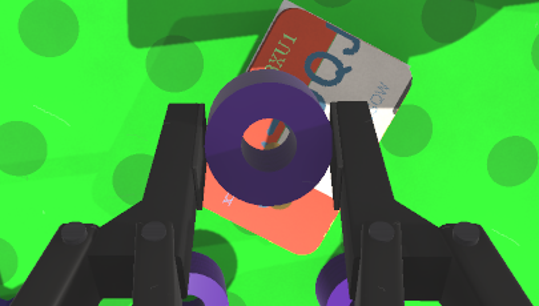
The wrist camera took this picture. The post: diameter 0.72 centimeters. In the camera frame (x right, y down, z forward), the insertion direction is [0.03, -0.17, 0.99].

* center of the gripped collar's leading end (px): (265, 125)
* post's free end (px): (279, 196)
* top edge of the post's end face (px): (279, 183)
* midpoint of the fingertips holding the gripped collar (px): (267, 124)
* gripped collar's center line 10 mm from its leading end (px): (267, 136)
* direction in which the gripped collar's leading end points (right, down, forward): [0.00, -0.23, 0.97]
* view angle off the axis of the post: 17 degrees
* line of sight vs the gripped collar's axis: 14 degrees
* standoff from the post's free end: 3.4 mm
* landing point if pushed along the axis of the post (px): (265, 123)
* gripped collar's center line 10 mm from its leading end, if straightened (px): (266, 133)

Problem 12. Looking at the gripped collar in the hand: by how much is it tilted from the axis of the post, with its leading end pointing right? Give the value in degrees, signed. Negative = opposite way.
-2

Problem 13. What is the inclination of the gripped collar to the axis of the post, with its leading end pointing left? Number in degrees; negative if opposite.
+2

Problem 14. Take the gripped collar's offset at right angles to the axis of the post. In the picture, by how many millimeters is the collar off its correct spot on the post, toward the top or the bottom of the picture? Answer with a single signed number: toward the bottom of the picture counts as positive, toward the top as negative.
-19.2 mm

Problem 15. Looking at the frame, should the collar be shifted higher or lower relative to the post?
Lower

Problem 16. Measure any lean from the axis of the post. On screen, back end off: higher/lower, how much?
Lower, 4°

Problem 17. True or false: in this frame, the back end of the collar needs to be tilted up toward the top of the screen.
True
